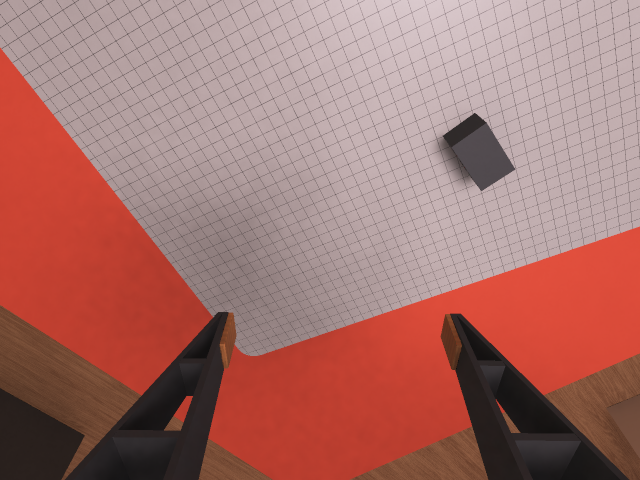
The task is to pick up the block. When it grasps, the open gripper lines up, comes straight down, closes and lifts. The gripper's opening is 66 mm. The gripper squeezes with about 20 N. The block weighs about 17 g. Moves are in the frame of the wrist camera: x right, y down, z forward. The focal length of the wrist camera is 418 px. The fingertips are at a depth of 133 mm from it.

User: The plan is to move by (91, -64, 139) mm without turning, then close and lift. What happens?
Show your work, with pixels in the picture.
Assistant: Open fingertips: (417, 183) and (519, 183)
Their height above the table: 10 mm
Way in: clear.
The fingers overlap it by 12 mm from their tips.
They meet a corner or a slope.
That's too steep for friction to hold.
Answer: It slips out as the fingers close.
